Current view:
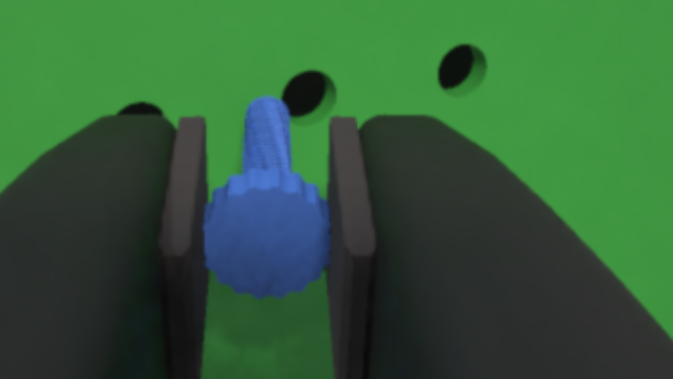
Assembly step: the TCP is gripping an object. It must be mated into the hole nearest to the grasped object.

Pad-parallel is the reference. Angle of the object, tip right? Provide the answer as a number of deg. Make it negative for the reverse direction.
0
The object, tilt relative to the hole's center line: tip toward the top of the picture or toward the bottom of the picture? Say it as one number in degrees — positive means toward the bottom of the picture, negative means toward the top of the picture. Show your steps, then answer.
Tip at (267, 115)
20 mm back along its center line: (267, 236)
If it were straight, that would be at (353, 203)
The difference has a component of 27.7 px toward the bottom of the picture
At about 12.55 px/mm, that's 27.7 / 12.55 = 2.2 mm
Its rear end leans asin(2.2 / 20) = 6° that way, so its tip points toward the top of the picture
Final answer: -6
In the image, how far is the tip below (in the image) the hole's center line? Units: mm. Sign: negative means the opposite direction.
+0.5
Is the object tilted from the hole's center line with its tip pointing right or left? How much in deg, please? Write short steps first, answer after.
Tip at (267, 115)
20 mm back along its center line: (267, 236)
If it were straight, that would be at (353, 203)
The difference has a component of 81.5 px left
At about 13.1 px/mm, that's 81.5 / 13.1 = 6.2 mm
Its rear end leans asin(6.2 / 20) = 18° that way, so its tip points right
Final answer: 18° right
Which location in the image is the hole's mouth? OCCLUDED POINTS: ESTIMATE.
(309, 98)
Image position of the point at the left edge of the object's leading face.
(244, 114)
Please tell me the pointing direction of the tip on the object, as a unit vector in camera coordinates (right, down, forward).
[0.00, -0.53, 0.85]
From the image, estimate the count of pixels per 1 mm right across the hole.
10.3
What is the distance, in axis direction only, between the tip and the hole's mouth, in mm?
1.8
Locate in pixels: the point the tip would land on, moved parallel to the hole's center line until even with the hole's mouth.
(261, 109)
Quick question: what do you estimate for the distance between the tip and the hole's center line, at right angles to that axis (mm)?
4.7
